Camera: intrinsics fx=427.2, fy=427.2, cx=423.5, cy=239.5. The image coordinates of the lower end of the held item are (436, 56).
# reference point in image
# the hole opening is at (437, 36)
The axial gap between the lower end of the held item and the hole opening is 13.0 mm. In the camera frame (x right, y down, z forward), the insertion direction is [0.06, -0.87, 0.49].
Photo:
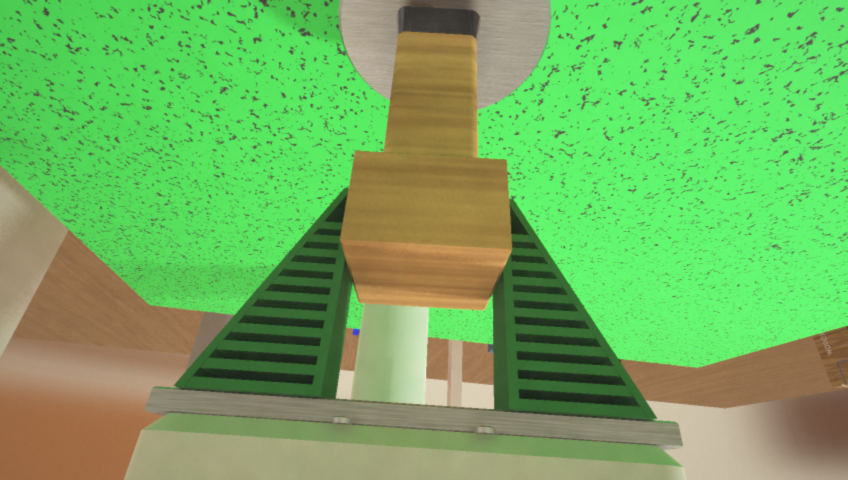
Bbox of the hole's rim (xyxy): [397, 6, 480, 63]
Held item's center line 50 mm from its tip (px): (431, 146)
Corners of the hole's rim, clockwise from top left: (397, 6), (480, 11), (472, 63), (399, 58)
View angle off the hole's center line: 35.4°
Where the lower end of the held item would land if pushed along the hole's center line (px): (437, 36)
